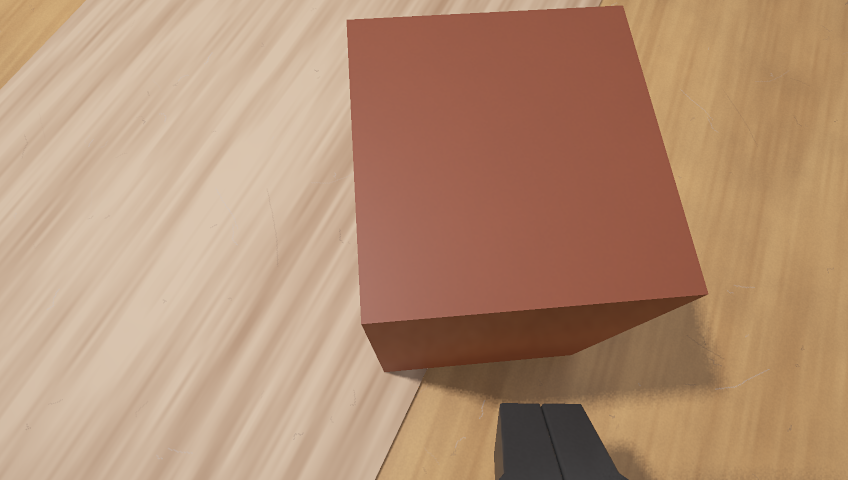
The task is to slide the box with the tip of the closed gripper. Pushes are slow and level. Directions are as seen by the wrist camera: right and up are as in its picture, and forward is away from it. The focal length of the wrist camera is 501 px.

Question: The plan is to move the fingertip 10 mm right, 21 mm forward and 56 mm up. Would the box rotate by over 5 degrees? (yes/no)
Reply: yes
